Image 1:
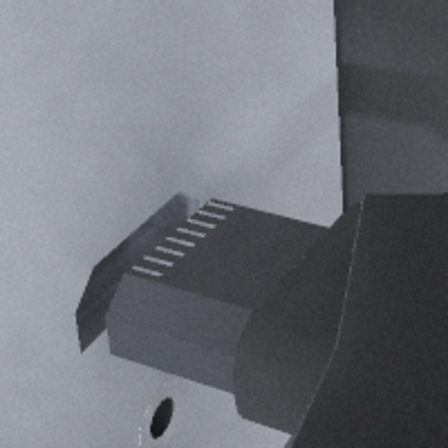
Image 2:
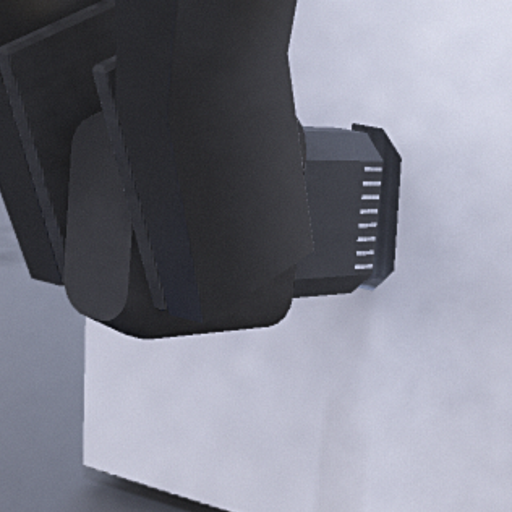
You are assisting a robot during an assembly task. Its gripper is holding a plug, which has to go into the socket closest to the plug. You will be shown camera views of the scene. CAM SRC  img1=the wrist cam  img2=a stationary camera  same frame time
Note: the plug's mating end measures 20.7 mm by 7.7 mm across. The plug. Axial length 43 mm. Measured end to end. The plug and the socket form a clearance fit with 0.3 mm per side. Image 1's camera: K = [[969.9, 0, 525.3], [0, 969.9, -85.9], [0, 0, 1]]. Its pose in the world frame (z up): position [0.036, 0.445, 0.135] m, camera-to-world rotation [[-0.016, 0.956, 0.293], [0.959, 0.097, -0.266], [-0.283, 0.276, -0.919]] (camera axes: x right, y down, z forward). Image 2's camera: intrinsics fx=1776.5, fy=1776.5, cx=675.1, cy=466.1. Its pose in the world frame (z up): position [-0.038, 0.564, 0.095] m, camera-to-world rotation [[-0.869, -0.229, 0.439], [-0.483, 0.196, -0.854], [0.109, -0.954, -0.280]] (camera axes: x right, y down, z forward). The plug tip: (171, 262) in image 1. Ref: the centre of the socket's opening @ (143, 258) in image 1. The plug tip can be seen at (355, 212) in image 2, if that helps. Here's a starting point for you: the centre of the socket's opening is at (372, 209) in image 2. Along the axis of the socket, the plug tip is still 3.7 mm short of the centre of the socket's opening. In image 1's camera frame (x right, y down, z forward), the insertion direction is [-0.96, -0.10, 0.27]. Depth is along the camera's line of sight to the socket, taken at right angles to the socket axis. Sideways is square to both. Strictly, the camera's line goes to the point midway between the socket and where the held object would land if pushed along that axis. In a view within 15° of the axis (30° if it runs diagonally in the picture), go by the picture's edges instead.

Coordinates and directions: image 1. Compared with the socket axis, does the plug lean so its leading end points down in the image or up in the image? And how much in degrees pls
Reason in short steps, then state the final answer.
Leading end at (171, 262)
10 mm back along its center line: (248, 283)
If it were straight, that would be at (251, 280)
The difference has a component of 4.1 px down in the image
At about 10.06 px/mm, that's 4.1 / 10.06 = 0.4 mm
Its tail end leans asin(0.4 / 10) = 2° that way, so its leading end points up in the image
So: up, 2 degrees
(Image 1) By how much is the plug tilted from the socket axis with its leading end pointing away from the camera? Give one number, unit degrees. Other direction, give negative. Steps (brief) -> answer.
If it were straight, the plug would be seen about 59° from end-on
It's seen about 57° from end-on
Its tail end leans 59 - 57 = 2° toward the camera, so its leading end points away from the camera
So: 2
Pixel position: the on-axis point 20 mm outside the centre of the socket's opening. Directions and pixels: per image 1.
(303, 293)
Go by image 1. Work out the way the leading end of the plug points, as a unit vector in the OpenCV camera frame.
[-0.94, -0.12, 0.32]
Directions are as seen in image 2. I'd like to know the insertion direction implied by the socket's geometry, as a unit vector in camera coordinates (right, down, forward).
[0.48, -0.20, 0.85]
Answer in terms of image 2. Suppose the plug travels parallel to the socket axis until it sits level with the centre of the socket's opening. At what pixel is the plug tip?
(373, 210)
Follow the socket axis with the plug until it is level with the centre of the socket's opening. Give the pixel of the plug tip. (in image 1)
(143, 256)
